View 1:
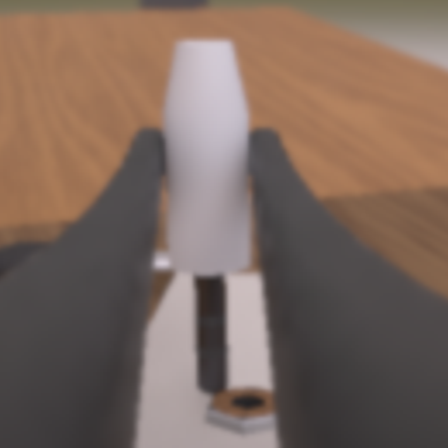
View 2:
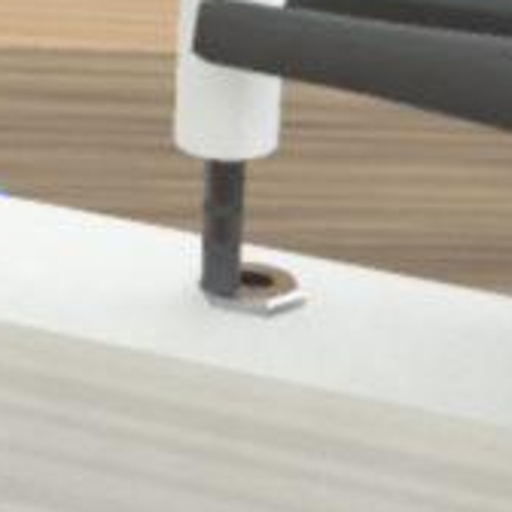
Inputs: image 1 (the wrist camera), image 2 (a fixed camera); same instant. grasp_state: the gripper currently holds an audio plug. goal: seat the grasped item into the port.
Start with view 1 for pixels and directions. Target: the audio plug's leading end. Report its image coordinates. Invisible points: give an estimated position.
(213, 390)

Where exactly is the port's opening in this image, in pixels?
(247, 402)

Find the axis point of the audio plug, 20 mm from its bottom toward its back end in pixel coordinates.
(208, 209)

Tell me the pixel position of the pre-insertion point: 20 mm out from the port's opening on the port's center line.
(247, 220)

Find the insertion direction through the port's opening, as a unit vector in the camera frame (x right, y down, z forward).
[0.01, 0.97, 0.23]

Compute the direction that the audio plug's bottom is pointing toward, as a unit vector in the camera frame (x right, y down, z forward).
[0.03, 0.99, 0.17]

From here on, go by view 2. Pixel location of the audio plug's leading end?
(220, 290)

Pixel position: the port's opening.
(253, 279)

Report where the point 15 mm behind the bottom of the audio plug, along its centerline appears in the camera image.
(226, 129)

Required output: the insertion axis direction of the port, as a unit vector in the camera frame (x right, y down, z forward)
[-0.06, 0.92, 0.38]

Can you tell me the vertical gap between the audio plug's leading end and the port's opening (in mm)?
0.2

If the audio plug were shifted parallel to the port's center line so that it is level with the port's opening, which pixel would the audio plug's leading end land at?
(219, 292)

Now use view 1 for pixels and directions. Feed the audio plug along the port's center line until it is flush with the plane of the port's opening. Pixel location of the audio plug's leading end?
(213, 392)

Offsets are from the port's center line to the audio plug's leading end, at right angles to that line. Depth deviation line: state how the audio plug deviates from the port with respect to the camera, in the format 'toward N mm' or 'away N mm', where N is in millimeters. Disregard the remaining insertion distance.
away 2.5 mm

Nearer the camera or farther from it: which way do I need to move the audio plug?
Nearer the camera.

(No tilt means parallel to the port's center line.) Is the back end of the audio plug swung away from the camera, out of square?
Yes

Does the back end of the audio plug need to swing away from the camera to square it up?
No

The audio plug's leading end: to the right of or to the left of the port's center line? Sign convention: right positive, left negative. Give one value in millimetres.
-3.7

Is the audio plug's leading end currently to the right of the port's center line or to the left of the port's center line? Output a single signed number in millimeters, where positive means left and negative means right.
3.7

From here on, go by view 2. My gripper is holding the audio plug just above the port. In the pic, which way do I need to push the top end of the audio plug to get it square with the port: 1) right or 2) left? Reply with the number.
1

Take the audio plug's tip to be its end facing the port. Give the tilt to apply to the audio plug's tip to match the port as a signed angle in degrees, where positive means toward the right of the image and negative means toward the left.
-4°

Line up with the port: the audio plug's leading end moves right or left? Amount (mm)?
2.8 mm right
